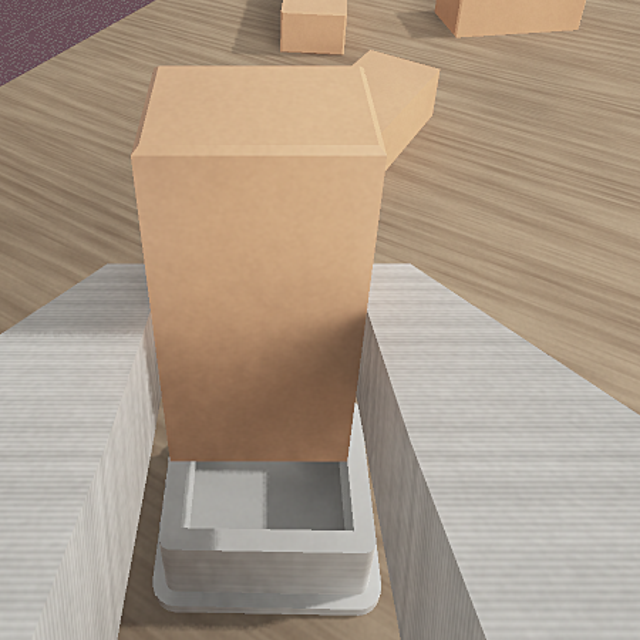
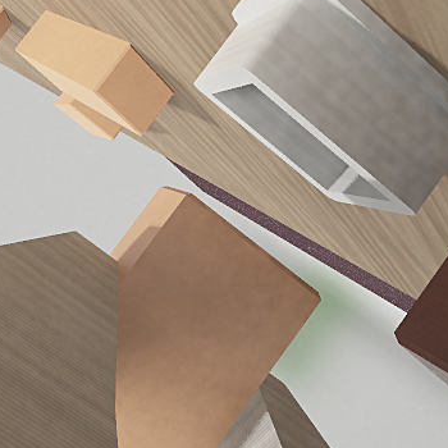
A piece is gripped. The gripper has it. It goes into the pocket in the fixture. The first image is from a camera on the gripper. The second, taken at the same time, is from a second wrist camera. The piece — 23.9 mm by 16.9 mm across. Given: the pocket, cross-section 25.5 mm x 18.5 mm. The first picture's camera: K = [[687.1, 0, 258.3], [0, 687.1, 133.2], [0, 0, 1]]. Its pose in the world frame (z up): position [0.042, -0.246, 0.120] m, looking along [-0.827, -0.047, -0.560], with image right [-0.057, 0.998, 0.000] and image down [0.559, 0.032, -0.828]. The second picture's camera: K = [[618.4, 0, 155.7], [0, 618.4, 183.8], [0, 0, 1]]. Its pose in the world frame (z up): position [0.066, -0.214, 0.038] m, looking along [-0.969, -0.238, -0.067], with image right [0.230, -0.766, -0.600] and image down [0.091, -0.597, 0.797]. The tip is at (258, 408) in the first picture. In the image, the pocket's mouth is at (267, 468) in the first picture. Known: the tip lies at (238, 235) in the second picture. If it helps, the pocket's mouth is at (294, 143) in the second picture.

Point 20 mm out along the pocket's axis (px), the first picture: (268, 390)
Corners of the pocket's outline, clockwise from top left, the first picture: (192, 414), (343, 417), (354, 530), (180, 527)
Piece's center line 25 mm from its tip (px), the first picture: (258, 287)
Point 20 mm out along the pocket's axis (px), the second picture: (213, 253)
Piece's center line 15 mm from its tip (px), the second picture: (176, 319)
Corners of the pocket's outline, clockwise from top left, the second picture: (211, 94), (252, 83), (391, 201), (327, 190)
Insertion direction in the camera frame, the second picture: [0.60, -0.80, 0.07]
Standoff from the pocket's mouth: 15.8 mm
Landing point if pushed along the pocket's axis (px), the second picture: (301, 149)
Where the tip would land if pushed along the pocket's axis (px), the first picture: (258, 468)

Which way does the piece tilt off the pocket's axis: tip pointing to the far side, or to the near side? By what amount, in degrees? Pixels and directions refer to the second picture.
0°

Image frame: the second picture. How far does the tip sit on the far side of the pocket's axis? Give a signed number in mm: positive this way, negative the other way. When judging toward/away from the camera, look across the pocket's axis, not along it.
0.5

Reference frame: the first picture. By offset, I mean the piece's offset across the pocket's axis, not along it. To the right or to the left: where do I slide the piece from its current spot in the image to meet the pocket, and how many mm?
To the right, 1.4 mm

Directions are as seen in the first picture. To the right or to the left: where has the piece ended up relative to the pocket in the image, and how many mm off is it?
To the left, 1.4 mm
